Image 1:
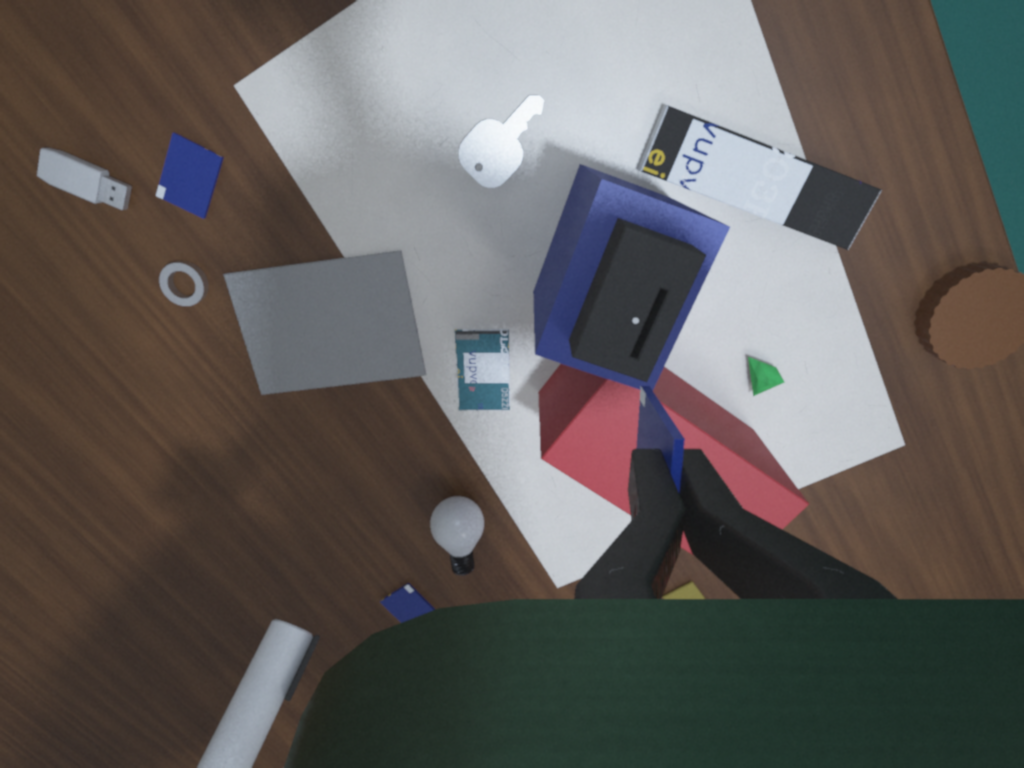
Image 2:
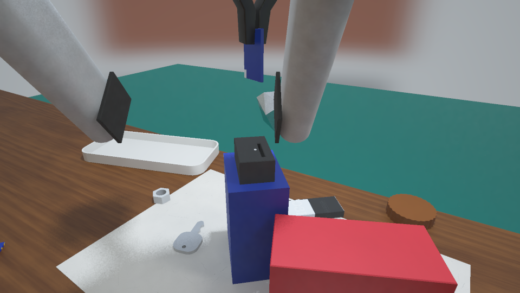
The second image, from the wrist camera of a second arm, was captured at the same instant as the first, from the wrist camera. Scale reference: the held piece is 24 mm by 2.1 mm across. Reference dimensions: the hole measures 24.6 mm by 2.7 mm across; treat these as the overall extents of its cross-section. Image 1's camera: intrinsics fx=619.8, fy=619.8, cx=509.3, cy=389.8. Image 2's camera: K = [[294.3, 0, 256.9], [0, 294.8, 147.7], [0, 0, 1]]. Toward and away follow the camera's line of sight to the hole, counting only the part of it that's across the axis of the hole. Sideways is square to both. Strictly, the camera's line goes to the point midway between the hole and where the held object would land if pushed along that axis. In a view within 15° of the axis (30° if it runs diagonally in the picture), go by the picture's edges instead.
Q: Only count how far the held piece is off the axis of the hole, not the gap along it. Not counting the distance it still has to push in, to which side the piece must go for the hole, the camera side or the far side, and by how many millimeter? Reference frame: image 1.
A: To the camera side, 2.9 mm.
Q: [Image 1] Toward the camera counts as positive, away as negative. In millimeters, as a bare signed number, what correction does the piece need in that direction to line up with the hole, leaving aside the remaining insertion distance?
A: 2.9
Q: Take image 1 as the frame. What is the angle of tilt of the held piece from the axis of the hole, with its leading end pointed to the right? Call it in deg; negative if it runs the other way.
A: -3
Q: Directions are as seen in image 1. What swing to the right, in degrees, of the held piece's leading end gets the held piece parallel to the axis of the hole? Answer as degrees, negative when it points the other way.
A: +3
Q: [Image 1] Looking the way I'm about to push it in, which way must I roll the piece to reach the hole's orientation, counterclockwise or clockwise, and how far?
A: Clockwise, 19°.
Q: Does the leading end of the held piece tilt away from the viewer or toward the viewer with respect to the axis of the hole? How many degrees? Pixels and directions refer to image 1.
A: Away, 3°
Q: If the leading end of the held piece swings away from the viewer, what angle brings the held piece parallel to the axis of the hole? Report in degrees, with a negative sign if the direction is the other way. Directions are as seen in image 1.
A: -3
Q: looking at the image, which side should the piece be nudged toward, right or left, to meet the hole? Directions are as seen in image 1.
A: right
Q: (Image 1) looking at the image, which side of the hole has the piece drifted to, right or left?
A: left
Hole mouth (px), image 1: (648, 324)
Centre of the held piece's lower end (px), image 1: (641, 432)
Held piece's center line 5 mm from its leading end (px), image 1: (645, 440)
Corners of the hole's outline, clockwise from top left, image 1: (660, 288), (668, 291), (637, 359), (630, 357)
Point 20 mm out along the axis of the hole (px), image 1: (660, 344)
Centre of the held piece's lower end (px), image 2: (253, 79)
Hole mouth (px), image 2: (260, 149)
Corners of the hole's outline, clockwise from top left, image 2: (256, 143), (260, 143), (265, 156), (261, 156)
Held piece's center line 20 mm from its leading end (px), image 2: (253, 48)
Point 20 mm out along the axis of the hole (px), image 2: (261, 126)
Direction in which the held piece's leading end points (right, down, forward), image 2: [0.00, 0.93, 0.37]
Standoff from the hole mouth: 59.2 mm
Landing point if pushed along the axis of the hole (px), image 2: (253, 157)
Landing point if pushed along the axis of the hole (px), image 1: (611, 351)
